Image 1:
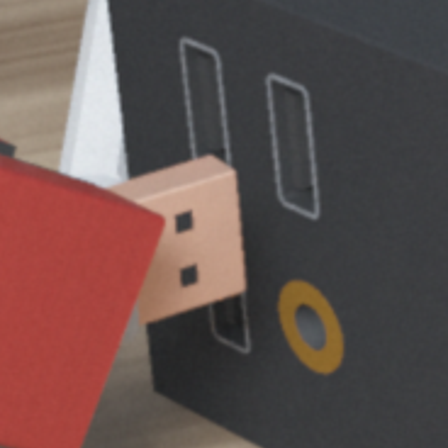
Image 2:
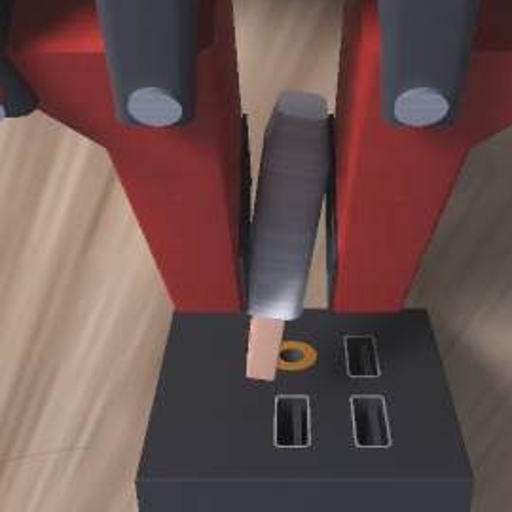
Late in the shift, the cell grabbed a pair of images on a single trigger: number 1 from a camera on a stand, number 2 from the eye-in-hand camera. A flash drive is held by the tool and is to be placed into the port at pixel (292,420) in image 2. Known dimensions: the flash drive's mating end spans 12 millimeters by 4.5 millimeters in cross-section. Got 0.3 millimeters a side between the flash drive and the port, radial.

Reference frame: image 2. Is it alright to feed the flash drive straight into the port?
Not yet. Swing the flash drive's back end 9° left, pivoting on its tip. Move the flash drive 4.9 mm right and 1.8 mm to the near side. Then guide it straight in.
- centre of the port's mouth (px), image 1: (293, 146)
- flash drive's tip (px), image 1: (229, 222)
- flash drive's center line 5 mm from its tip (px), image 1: (181, 238)
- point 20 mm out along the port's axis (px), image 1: (120, 220)
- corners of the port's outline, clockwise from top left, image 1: (269, 76), (304, 91), (316, 215), (282, 200)
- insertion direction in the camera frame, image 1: [0.77, -0.35, 0.53]
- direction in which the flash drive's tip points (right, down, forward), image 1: [0.86, -0.28, 0.43]
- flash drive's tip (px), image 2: (261, 357)
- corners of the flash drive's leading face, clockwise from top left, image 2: (249, 334), (275, 337), (274, 381), (246, 378)
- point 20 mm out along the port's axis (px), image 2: (292, 319)
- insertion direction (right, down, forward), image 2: [0.00, 0.86, 0.52]
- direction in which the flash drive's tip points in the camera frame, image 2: [-0.15, 0.83, 0.53]
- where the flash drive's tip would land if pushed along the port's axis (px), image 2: (262, 413)
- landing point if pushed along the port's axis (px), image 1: (329, 179)
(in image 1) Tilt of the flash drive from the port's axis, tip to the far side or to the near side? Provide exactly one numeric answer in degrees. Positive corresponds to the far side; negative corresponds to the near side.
-7
